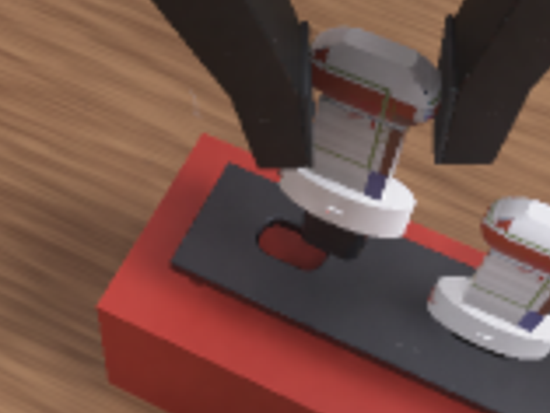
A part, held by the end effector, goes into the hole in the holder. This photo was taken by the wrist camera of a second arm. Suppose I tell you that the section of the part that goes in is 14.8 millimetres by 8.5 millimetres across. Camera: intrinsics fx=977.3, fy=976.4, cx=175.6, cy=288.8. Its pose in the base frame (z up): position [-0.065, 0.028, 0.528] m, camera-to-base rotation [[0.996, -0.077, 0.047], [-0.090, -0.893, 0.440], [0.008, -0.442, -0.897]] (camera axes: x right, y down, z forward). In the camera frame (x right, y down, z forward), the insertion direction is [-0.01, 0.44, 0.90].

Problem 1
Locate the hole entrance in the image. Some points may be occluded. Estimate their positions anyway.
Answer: [293, 242]
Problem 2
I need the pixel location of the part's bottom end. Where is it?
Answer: [332, 238]
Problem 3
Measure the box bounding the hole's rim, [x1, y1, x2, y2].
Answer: [259, 217, 328, 268]
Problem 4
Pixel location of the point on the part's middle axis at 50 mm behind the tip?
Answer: [368, 95]
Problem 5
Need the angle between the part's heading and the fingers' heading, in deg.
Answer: 15°
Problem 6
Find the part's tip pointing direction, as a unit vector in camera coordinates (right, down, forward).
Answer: [0.01, 0.48, 0.88]
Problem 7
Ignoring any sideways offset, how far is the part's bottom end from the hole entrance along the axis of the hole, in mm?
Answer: 13 mm
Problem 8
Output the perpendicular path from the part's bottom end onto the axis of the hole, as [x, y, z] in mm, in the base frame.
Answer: [-6.5, 6.9, 0.0]
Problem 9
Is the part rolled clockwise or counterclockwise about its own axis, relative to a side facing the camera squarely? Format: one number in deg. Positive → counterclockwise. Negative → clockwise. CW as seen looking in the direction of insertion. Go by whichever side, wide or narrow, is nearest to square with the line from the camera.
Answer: -12
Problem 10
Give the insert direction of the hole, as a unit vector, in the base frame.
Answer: [0.00, 0.00, -1.00]
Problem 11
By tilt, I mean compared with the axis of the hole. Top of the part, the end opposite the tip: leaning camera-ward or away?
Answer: Away
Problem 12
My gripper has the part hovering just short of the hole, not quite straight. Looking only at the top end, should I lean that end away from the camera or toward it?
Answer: Toward the camera.
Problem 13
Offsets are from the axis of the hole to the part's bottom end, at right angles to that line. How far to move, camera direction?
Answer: 4 mm away from the camera.
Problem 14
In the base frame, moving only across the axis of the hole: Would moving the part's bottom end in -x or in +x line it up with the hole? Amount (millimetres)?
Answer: -x, 6 mm
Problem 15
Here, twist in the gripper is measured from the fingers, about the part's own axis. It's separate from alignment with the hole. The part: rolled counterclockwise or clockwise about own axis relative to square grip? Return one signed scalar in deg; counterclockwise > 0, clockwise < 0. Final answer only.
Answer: -24
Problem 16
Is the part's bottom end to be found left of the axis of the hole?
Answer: No
